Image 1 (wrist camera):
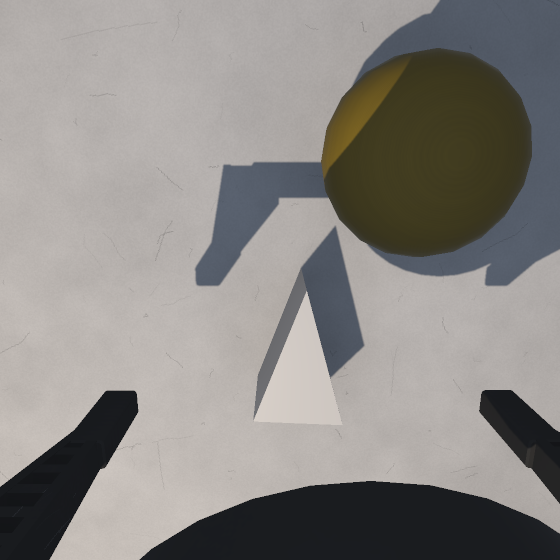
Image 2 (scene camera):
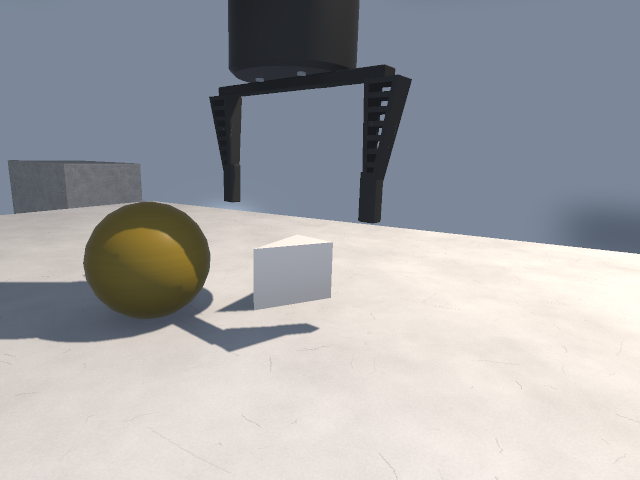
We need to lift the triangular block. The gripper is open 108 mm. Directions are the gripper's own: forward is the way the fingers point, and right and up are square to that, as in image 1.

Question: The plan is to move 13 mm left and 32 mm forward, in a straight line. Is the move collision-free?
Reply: Yes

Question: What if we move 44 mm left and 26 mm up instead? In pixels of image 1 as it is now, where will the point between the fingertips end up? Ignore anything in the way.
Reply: (164, 322)

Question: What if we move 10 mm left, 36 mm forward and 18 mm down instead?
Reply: (278, 396)

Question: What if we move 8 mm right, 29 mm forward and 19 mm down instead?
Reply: (323, 407)

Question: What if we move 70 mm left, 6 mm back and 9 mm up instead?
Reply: (76, 385)

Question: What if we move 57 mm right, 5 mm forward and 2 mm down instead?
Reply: (480, 399)

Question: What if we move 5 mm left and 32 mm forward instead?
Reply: (289, 358)
